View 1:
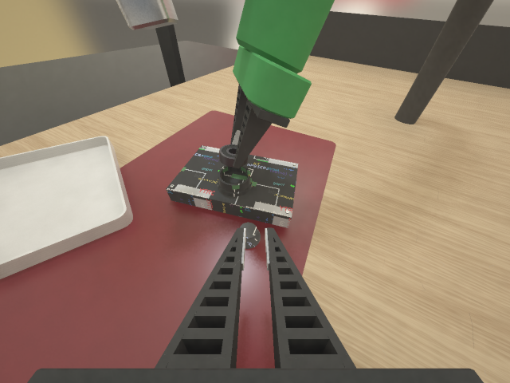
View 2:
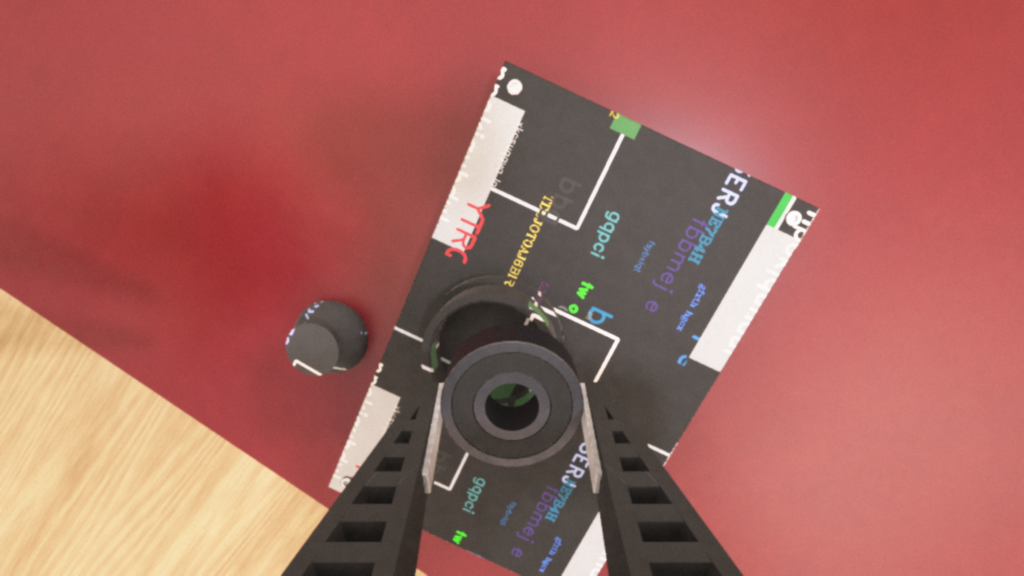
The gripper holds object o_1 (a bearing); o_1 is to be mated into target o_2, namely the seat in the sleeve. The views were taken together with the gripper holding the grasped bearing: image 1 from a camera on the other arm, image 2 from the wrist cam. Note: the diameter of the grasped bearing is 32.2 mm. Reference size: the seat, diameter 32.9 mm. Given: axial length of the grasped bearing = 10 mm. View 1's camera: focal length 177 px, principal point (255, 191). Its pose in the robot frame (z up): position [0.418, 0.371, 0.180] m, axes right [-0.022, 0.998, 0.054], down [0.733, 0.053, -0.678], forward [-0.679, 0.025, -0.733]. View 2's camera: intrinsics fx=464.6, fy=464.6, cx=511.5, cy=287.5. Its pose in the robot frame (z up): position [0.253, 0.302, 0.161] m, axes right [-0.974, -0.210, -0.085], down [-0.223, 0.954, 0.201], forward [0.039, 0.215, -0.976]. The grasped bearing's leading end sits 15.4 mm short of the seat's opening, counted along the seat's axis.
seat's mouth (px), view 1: (234, 173)
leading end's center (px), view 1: (233, 159)
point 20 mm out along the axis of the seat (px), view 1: (233, 160)
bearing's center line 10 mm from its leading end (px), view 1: (234, 151)
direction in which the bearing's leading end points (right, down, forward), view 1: [-0.14, 0.74, 0.65]
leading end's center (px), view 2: (512, 384)
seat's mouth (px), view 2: (488, 360)
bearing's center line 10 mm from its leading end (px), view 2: (511, 406)
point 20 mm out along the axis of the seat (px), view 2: (476, 389)
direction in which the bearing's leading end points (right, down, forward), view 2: [0.00, -0.30, 0.95]
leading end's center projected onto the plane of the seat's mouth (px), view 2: (516, 362)
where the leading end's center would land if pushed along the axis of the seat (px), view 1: (234, 169)

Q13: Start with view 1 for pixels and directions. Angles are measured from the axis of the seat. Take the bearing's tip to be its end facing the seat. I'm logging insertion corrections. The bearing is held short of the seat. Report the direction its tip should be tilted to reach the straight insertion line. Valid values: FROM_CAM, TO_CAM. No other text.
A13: FROM_CAM

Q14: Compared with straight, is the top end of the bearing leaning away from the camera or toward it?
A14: Away

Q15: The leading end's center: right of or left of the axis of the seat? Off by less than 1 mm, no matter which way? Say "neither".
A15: neither

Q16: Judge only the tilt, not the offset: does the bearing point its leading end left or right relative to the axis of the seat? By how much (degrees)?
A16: left, 5 degrees

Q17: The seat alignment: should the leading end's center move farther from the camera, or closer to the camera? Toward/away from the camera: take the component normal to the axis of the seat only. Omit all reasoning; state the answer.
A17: closer

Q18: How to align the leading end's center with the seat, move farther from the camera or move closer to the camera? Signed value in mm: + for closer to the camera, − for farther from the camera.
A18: +8.0

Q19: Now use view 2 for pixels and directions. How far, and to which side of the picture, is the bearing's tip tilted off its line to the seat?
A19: 6° to the left

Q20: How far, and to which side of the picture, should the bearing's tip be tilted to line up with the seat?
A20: 6° to the right
